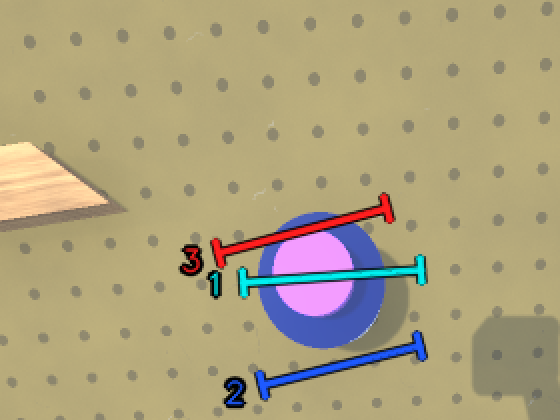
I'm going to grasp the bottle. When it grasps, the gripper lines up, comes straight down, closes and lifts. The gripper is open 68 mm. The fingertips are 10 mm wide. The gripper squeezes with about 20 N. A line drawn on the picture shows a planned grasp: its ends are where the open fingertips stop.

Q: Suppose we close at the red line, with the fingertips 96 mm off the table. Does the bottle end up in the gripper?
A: No
